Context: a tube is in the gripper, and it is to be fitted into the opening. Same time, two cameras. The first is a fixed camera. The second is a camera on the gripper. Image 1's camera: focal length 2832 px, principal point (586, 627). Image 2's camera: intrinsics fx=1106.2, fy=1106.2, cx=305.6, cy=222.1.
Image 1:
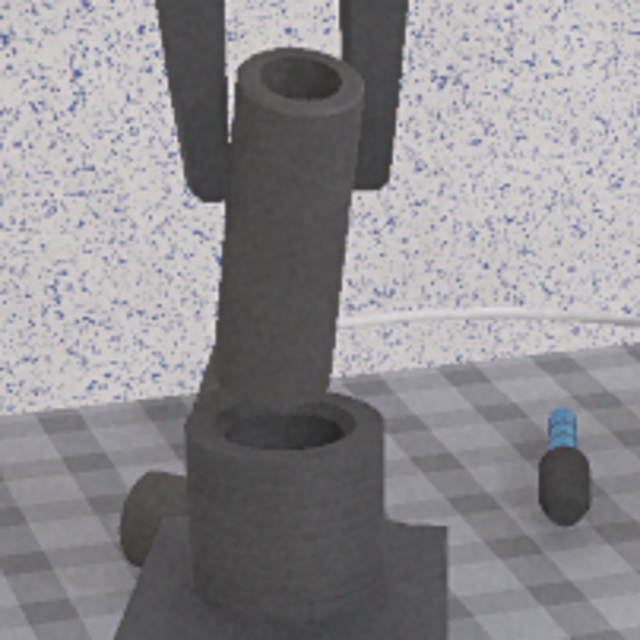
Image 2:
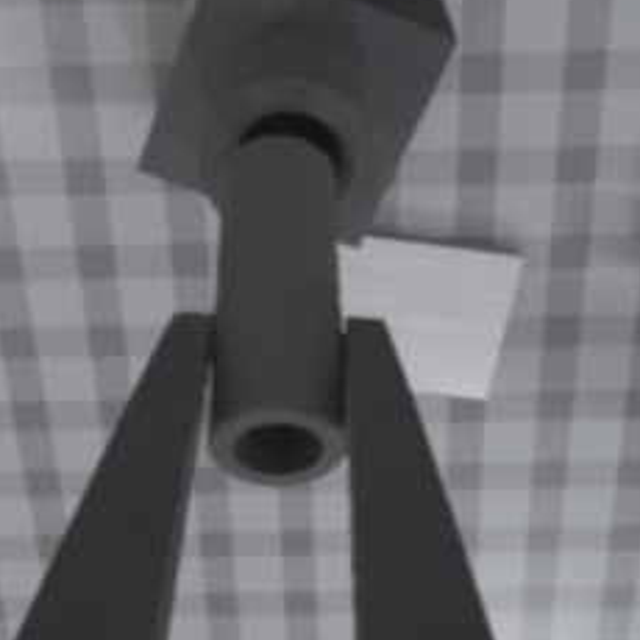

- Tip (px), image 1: (272, 372)
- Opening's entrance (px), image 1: (284, 423)
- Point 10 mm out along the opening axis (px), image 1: (283, 368)
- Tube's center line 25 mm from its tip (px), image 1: (284, 249)
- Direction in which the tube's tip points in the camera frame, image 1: [-0.15, 0.75, 0.65]
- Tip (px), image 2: (278, 179)
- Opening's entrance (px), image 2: (288, 165)
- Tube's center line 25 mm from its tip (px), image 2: (278, 282)
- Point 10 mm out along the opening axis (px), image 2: (287, 188)
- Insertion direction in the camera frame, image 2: [0.01, -0.46, 0.89]
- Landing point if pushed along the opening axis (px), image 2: (279, 158)
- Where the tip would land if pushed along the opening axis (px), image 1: (273, 421)

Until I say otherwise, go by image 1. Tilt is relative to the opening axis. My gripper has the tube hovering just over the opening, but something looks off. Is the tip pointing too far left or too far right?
Too far left.

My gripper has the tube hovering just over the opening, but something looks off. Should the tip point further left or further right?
Further right.

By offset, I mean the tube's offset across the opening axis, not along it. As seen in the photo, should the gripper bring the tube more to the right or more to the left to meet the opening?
It should bring it more to the right.

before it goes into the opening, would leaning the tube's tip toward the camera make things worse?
no

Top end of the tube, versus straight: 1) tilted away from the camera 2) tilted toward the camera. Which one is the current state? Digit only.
2

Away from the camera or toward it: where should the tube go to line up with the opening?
Toward it

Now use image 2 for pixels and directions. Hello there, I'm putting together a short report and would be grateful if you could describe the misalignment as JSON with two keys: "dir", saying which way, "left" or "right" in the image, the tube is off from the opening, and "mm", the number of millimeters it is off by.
{"dir": "left", "mm": 2}
